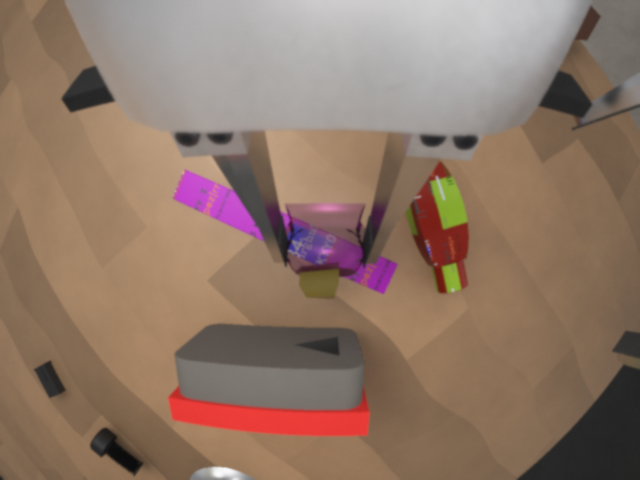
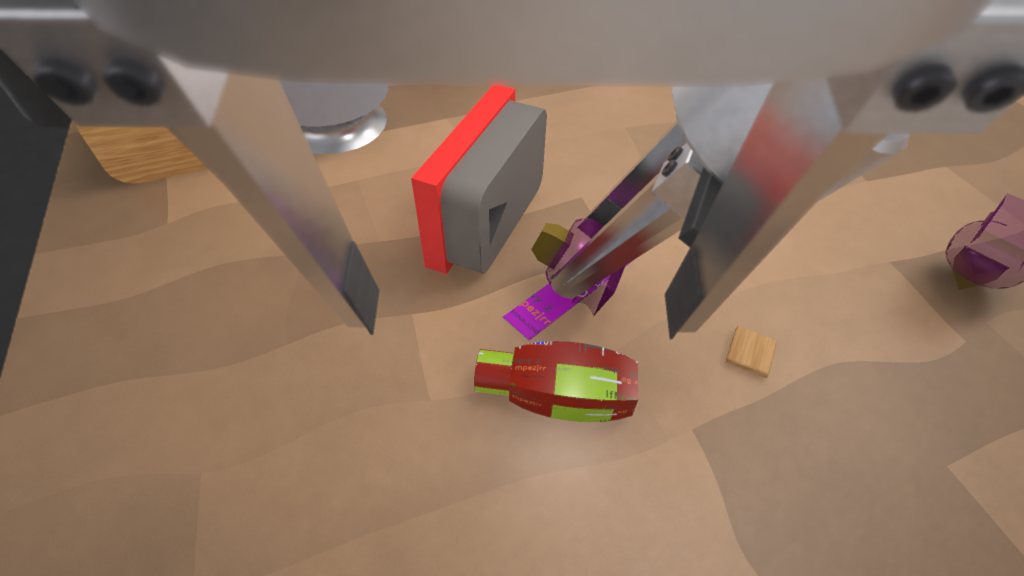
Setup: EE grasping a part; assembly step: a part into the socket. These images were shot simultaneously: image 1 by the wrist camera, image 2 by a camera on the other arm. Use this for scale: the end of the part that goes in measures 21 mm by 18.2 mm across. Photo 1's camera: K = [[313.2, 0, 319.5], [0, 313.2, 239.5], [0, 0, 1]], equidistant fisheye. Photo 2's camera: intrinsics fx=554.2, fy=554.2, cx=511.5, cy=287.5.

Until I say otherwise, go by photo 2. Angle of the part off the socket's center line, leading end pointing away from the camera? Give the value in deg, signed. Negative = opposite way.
-14
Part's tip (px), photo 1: (325, 297)
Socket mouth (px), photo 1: (323, 345)
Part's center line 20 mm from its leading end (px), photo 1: (325, 255)
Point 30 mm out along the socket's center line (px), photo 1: (324, 284)
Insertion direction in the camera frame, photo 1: [-0.01, 1.00, 0.04]
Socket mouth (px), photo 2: (495, 219)
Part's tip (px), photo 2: (539, 234)
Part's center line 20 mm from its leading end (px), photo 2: (575, 254)
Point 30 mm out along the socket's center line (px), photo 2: (552, 237)
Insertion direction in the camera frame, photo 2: [-0.92, -0.31, 0.25]
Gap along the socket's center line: 24 mm
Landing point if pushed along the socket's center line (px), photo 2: (495, 220)
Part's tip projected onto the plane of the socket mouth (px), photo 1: (324, 345)
